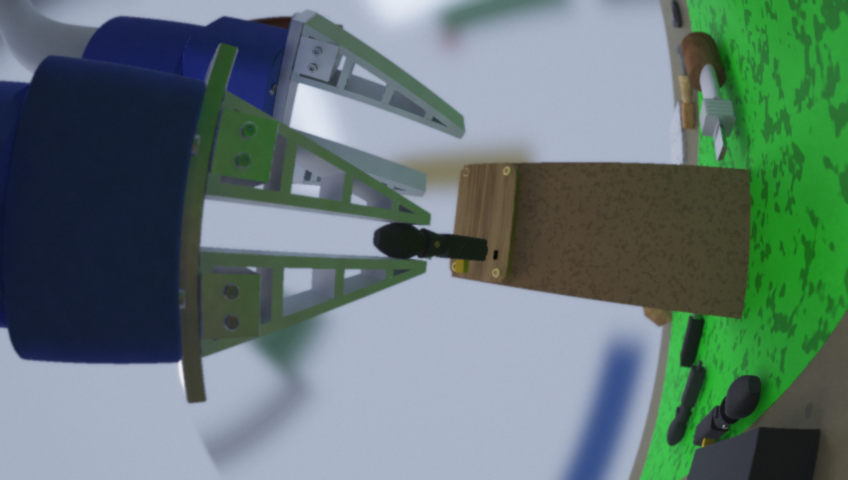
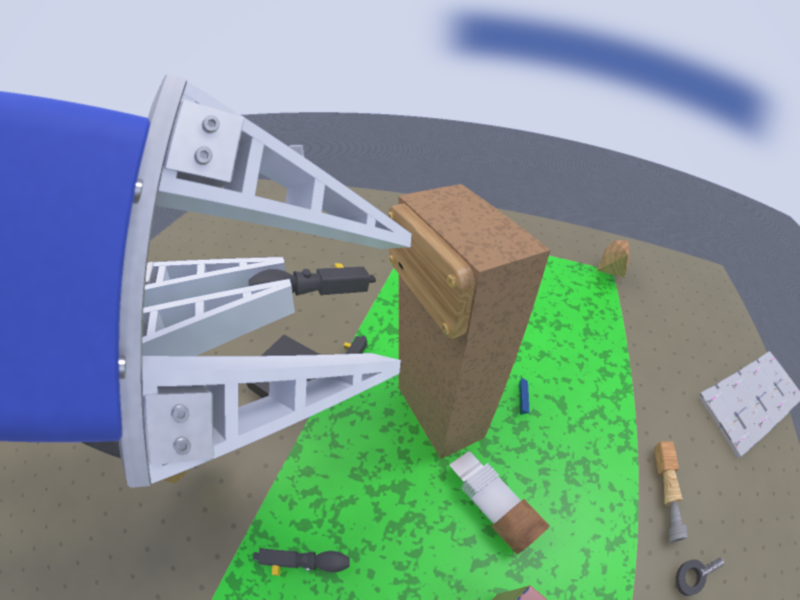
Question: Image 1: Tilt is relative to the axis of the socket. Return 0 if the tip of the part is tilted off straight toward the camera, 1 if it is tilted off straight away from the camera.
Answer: 0
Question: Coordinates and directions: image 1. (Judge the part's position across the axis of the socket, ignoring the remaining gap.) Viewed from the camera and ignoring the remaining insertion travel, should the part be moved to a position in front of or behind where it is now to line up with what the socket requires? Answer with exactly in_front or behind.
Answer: behind
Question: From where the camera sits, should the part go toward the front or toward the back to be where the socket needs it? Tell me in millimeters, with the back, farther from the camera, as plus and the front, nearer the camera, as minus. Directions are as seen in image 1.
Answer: +1.9 mm
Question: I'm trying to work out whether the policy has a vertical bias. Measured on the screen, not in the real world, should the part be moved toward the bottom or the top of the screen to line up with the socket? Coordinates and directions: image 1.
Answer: Bottom
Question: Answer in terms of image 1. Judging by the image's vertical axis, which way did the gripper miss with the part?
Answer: Up
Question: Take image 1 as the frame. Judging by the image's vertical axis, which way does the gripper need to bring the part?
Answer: Down
